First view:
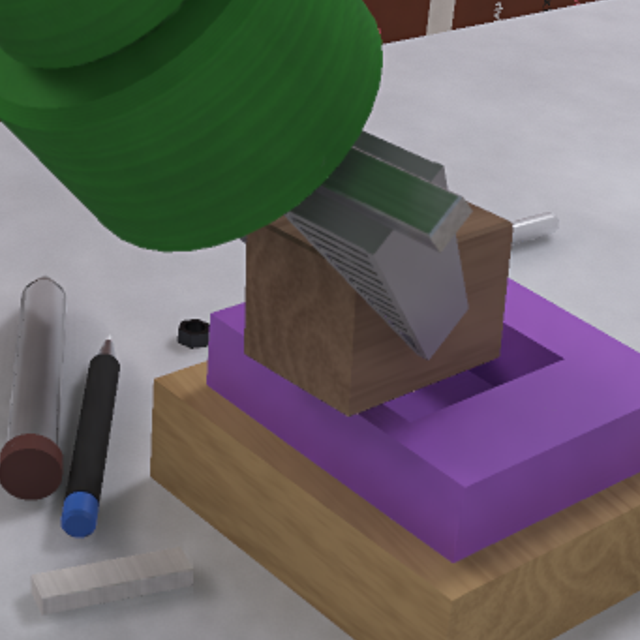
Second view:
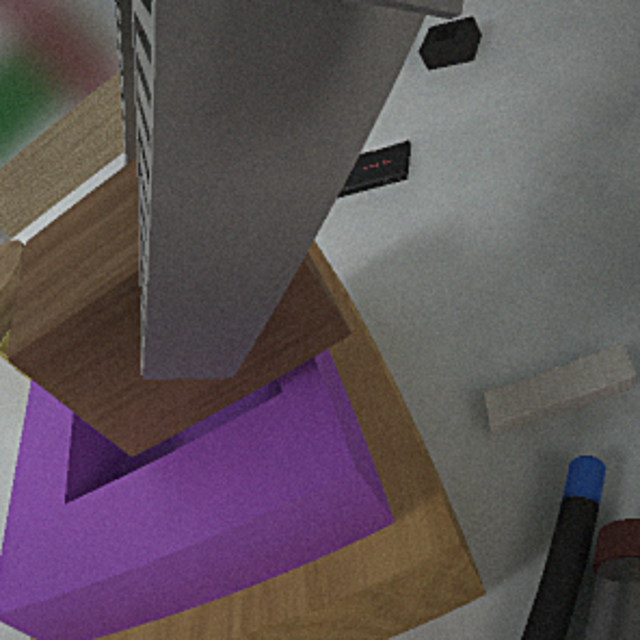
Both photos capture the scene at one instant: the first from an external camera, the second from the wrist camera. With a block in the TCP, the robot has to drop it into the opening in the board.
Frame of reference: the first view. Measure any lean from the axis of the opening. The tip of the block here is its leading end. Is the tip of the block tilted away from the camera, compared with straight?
No
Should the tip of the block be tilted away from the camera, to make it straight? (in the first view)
Yes
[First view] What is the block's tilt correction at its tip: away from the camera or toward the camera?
The tip needs 2.5° away from the camera.
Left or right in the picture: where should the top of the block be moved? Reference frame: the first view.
Right
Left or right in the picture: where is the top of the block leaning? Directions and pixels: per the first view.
Left
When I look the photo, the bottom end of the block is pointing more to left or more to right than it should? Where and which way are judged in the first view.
right
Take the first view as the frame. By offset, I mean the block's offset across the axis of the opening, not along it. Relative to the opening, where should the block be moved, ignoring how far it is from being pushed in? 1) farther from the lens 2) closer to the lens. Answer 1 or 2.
1
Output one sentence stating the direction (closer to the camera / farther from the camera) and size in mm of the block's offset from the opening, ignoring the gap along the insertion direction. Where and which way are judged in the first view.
The block is 13.3 mm closer to the camera.
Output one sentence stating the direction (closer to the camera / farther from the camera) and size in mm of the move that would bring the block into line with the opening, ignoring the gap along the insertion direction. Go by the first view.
Move it 13.3 mm farther from the camera.
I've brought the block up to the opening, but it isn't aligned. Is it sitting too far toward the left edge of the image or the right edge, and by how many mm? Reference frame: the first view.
The left edge, 14.6 mm
